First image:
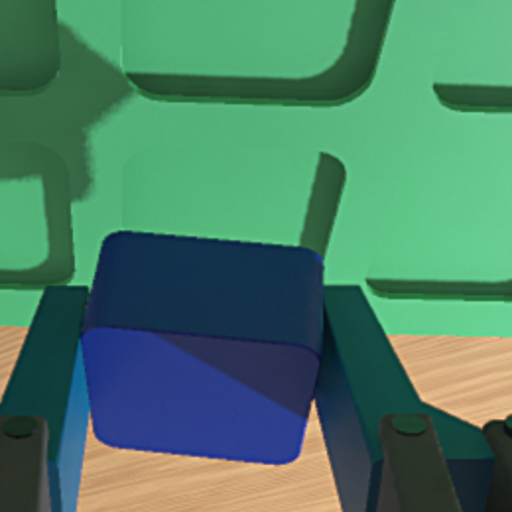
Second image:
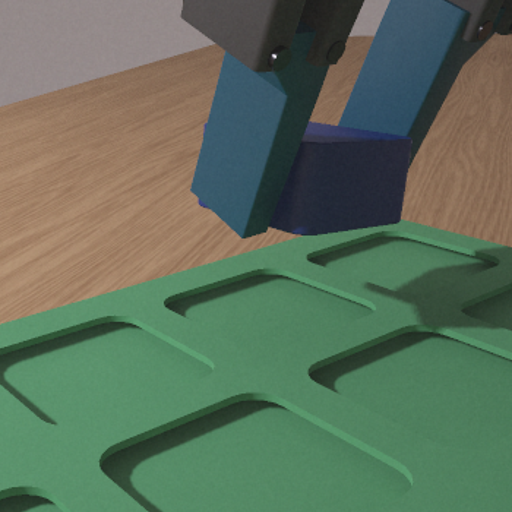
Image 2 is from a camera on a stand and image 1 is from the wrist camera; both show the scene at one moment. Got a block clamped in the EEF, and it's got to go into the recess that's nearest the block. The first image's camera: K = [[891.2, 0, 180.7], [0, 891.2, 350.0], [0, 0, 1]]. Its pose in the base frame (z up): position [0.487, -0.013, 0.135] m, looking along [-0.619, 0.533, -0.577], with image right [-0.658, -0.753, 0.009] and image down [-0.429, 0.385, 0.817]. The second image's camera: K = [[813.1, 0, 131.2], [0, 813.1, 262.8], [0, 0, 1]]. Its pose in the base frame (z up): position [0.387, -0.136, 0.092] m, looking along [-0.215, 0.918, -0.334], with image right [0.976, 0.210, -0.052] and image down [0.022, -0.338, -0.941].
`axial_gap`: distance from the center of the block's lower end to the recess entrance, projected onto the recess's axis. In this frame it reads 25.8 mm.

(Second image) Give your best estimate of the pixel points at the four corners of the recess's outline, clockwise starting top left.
(152, 301), (271, 264), (387, 307), (261, 355)
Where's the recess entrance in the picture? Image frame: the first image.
(227, 228)
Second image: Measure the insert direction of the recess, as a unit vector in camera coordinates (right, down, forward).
[0.05, 0.94, 0.33]
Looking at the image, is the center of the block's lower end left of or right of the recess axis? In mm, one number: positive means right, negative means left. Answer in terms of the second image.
7.6
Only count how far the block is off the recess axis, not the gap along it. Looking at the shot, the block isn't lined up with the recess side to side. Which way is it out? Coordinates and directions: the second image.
Right
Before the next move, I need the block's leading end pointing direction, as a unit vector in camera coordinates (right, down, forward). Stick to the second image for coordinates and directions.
[-0.06, 0.96, 0.27]
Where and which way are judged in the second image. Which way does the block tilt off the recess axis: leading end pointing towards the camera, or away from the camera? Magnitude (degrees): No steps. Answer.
4.9° towards
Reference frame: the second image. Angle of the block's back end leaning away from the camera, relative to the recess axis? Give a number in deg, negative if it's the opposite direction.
4.9
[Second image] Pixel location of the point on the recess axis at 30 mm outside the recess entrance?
(267, 196)
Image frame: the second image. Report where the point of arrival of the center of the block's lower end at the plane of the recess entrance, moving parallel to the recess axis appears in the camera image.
(295, 305)
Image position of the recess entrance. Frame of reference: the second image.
(267, 304)
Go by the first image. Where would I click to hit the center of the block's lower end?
(209, 308)
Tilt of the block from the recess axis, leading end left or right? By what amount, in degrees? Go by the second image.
5.5° left
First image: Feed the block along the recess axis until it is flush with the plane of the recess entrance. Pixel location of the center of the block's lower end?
(205, 208)
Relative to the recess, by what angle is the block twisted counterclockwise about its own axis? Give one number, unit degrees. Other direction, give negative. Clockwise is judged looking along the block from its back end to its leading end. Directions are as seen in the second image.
2.6
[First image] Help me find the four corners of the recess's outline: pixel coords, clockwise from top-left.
(121, 144), (354, 152), (314, 297), (122, 292)
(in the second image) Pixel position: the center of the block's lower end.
(297, 213)
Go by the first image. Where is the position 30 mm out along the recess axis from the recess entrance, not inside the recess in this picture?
(234, 344)
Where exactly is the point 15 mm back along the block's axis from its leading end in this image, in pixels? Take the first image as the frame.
(201, 373)
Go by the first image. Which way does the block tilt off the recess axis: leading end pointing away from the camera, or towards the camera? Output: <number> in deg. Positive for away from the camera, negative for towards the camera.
1.2
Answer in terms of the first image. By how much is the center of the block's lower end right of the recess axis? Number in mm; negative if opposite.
-4.3
